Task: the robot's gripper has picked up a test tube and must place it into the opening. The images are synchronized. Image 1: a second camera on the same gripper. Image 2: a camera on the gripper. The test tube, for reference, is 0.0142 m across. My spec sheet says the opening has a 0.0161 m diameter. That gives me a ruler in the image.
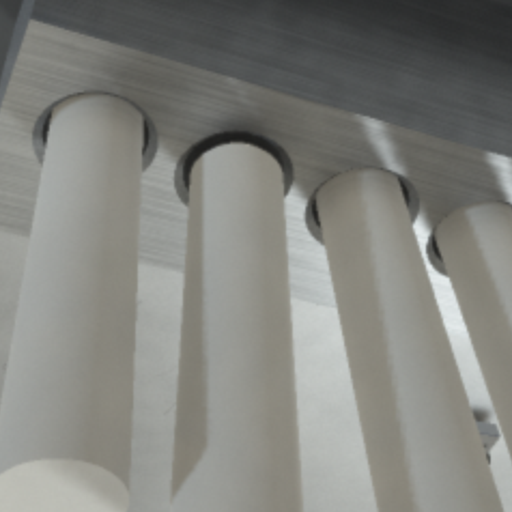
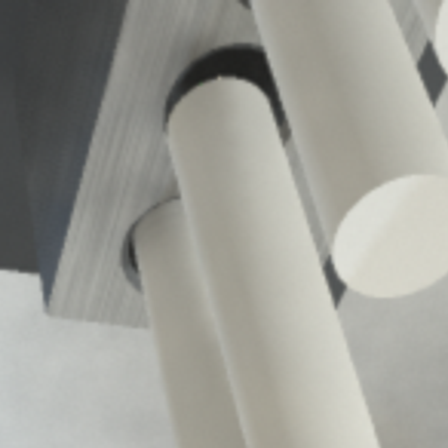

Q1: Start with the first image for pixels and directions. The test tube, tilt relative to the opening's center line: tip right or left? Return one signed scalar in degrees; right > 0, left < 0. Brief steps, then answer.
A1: Tip at (236, 174)
50 mm back along its center line: (236, 498)
If it were straight, that would be at (267, 491)
The difference has a component of 31.0 px left
At about 9.37 px/mm, that's 31.0 / 9.37 = 3.3 mm
Its tail end leans asin(3.3 / 50) = 4° that way, so its tip points right
So: 4

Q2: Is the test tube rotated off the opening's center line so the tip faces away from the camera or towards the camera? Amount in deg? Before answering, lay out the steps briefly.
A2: If it were straight, the test tube would be seen about 42° from end-on
It's seen about 43° from end-on
Its tail end leans 43 - 42 = 1° away from the camera, so its tip points towards the camera
So: towards, 1 deg

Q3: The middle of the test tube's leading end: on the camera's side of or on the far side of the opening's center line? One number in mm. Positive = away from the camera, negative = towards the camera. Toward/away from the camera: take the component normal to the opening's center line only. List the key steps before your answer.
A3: The first image: tip at (236, 174), opening at (233, 178)
The second image: tip at (217, 122), opening at (233, 111)
Let g be the gap along the axis, d the offset away from the first image's camera, and s the offset to the right in the first image
s ≈ 0.5 mm
In the first image it looks -0.4 mm out along the axis: 0.67 g + 0.74 d = -0.4
In the second image it looks -2.3 mm across the axis (right is positive): 0.99 d + 0.13 s = -2.3
Solving: g = 2.0 mm, d = -2.4 mm
So: -2.4
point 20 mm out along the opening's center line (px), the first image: (243, 276)
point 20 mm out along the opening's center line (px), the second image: (260, 206)
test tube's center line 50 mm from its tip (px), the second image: (300, 406)
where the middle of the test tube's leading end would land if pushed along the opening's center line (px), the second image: (215, 113)
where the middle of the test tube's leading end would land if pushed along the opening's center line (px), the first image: (235, 166)
